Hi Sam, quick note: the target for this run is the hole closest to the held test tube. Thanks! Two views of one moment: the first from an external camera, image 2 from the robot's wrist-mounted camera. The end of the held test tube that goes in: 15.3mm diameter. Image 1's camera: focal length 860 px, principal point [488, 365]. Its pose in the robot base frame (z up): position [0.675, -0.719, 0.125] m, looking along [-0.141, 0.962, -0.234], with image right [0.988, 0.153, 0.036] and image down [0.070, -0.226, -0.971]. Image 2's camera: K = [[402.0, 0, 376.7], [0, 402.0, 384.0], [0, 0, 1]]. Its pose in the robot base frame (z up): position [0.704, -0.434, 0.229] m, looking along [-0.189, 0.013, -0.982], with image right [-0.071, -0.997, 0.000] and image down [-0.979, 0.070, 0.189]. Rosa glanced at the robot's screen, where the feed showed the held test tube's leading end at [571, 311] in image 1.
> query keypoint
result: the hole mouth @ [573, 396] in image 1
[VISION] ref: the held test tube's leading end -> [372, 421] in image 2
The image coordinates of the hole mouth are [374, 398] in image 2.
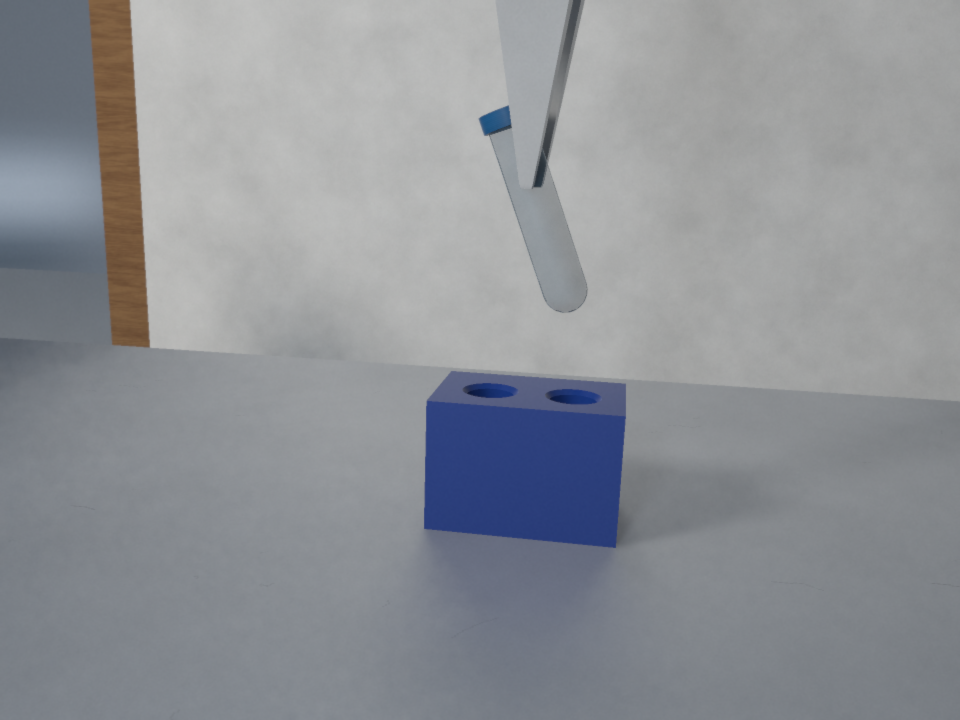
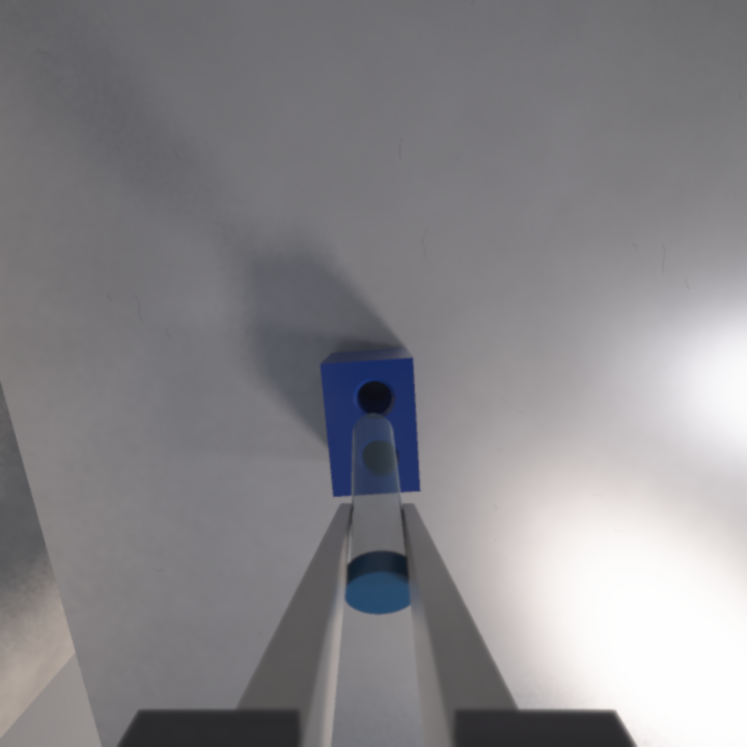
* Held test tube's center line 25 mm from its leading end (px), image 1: [548, 240]
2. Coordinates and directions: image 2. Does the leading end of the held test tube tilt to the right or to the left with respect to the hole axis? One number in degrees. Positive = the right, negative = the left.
-2
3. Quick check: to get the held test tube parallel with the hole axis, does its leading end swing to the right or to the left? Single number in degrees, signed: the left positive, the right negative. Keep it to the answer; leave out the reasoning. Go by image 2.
-2
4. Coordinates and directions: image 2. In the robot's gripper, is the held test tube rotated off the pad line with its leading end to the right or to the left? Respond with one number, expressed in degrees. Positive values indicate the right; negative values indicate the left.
-2
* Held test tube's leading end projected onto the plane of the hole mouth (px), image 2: [372, 403]
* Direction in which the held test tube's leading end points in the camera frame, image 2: [-0.04, -0.53, 0.85]
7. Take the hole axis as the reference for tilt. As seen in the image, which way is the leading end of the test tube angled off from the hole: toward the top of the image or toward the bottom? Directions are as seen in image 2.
top
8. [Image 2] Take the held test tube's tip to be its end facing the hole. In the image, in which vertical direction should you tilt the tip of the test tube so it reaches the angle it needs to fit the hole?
Down
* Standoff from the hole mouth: 29.8 mm
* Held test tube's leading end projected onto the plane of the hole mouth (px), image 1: [566, 395]
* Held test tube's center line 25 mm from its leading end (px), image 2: [374, 466]
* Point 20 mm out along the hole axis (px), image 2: [374, 409]
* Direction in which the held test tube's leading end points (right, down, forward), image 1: [0.33, 0.93, 0.18]
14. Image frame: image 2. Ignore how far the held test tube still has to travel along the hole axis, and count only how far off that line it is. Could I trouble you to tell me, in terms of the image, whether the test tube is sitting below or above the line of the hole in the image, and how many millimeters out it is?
Below, 2.4 mm
